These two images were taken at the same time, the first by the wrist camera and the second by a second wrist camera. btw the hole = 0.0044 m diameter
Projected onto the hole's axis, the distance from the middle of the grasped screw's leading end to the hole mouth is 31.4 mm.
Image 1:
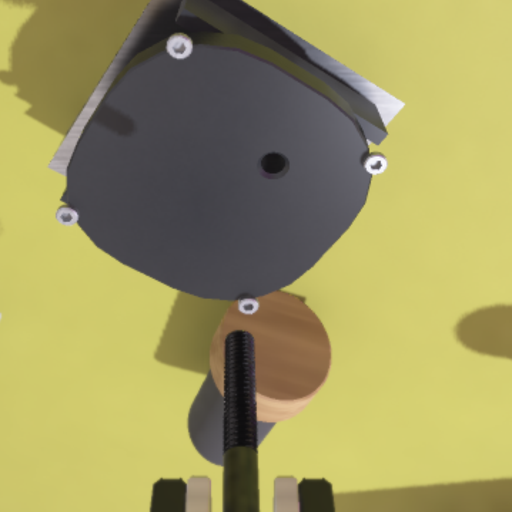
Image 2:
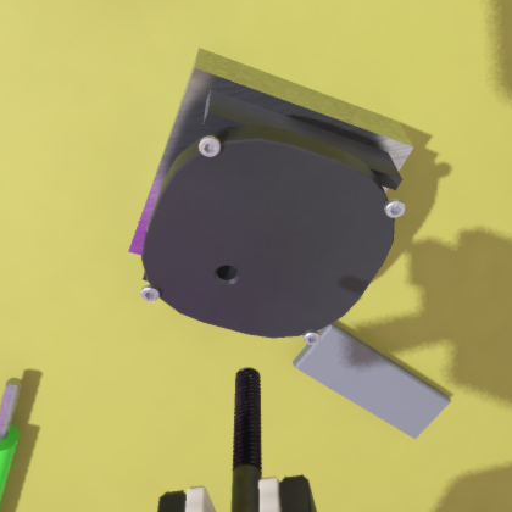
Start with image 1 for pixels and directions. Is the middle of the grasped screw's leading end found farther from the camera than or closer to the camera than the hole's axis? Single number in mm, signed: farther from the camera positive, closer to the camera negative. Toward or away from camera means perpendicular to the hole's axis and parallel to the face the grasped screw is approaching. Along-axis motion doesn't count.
6.7

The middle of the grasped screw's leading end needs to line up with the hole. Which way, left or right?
Right

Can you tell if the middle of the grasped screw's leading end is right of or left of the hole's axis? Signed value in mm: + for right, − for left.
-6.0
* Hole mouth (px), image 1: (273, 165)
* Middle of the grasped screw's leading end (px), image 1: (239, 339)
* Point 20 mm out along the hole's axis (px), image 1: (279, 241)
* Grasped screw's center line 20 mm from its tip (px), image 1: (241, 502)
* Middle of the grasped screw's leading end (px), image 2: (248, 375)
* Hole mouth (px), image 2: (226, 275)
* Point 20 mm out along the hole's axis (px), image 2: (224, 350)
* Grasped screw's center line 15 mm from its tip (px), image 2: (247, 471)
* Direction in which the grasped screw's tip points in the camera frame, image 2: [0.02, -0.44, 0.90]
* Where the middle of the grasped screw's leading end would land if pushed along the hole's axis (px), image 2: (245, 246)
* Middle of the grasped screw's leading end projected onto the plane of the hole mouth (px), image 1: (240, 197)
